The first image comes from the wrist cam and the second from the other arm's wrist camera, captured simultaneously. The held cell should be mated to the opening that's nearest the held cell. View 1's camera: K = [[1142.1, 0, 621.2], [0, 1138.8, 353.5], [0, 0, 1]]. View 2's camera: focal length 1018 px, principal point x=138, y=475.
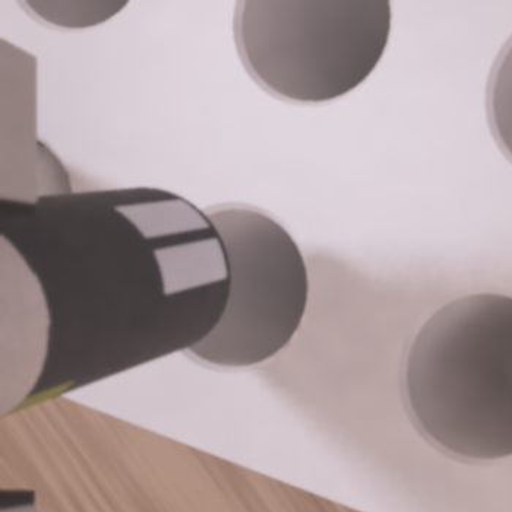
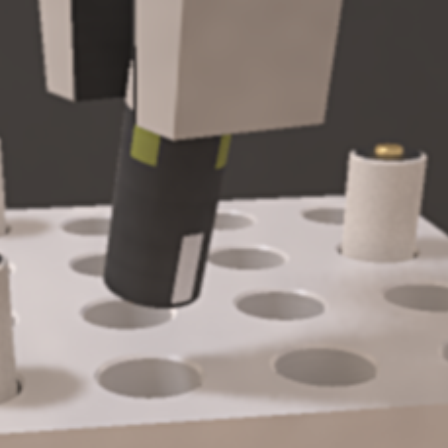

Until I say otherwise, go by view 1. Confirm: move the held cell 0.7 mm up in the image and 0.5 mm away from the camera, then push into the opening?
Not yet. That move goes the wrong way. Tilt the held cell's rear end 11° up in the image and 5° away from the camera, pivoting on its tip. Move the held cell 0.7 mm down in the image and 0.5 mm away from the camera. Then push it straight in.

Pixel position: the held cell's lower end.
x=153, y=270

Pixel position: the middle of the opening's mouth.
x=231, y=287

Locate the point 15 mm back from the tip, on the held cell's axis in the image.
x=45, y=295

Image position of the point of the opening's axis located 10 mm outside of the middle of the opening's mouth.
x=170, y=281

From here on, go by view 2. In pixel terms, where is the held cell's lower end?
x=151, y=286

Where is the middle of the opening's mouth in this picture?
x=150, y=374

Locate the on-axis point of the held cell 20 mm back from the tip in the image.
x=174, y=150

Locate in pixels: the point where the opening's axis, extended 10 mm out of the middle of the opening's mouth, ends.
x=150, y=311

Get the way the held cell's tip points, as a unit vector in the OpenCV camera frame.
[-0.14, 0.78, 0.61]

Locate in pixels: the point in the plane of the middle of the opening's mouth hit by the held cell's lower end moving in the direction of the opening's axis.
x=151, y=372

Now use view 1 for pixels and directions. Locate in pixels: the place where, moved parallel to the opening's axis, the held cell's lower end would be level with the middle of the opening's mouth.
x=236, y=280

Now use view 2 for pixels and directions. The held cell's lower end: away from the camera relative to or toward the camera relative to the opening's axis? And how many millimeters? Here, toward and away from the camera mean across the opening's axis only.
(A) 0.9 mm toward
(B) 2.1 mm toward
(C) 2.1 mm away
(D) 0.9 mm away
D

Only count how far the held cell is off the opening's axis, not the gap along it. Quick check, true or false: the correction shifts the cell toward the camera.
True
